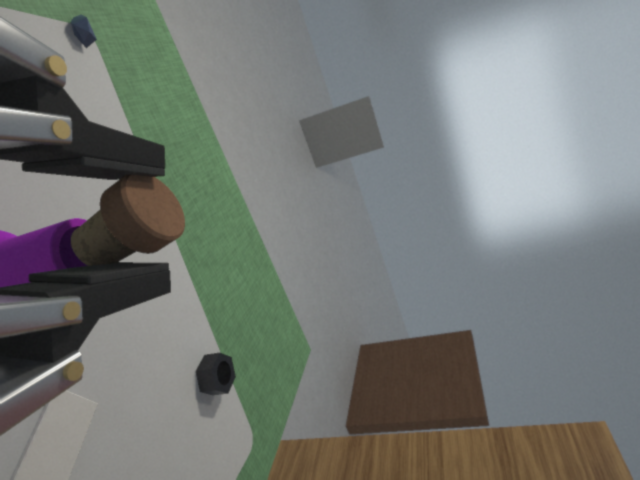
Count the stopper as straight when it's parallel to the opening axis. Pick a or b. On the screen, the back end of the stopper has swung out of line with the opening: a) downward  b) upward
b
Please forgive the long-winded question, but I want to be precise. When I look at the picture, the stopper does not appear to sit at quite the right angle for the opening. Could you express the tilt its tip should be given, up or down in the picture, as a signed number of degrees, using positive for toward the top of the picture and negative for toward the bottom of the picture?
+15°
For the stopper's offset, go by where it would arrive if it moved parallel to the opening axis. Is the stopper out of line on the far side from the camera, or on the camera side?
On the far side from the camera, 0.7 mm.
